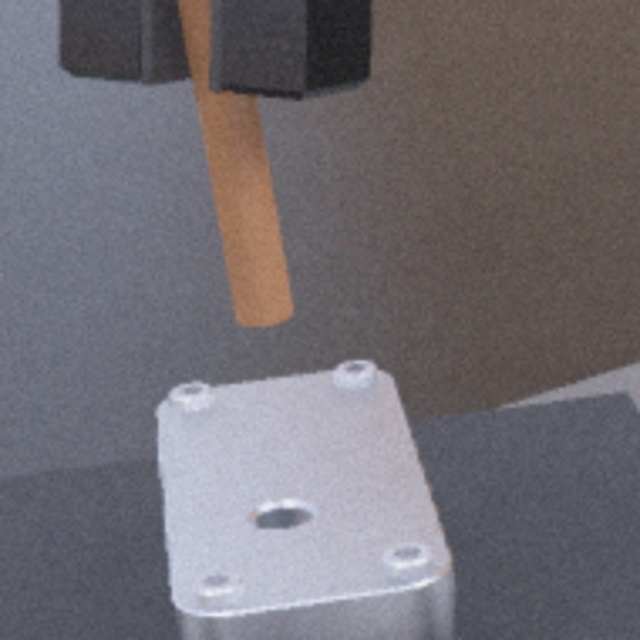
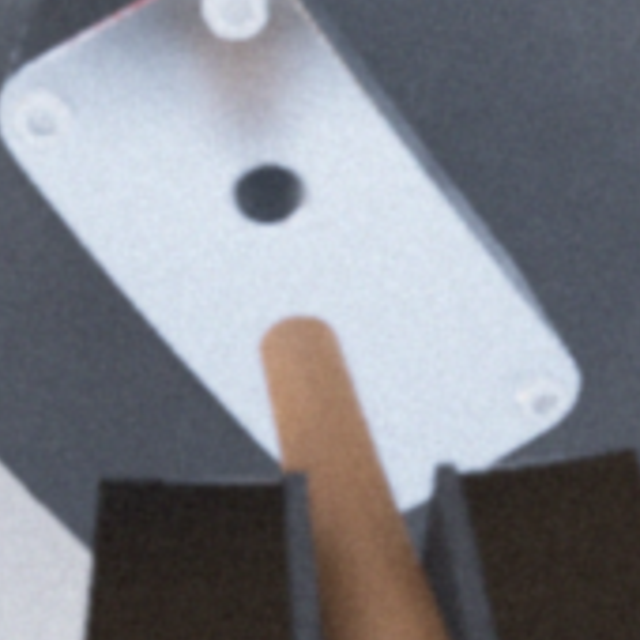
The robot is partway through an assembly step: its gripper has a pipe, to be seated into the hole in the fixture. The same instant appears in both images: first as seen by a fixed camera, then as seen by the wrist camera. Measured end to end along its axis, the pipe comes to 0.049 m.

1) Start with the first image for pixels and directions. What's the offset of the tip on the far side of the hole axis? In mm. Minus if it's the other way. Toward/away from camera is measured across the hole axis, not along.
+2.6
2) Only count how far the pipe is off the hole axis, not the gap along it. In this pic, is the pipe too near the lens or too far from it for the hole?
Too far
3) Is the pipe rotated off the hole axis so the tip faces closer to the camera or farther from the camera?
Farther
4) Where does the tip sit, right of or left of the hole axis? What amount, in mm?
1.2 mm right
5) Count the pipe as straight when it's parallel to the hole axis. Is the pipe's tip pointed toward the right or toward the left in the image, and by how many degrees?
Toward the right, 2°
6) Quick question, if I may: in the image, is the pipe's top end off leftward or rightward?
It is off 2° leftward.
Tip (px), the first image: (265, 314)
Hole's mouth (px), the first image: (281, 514)
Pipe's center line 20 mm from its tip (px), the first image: (238, 166)
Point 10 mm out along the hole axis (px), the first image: (272, 443)
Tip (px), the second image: (299, 347)
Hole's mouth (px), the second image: (269, 198)
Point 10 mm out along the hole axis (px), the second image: (278, 240)
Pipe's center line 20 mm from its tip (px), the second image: (332, 465)
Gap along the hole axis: 26.4 mm
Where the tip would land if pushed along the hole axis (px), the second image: (272, 221)
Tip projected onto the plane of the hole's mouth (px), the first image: (290, 505)
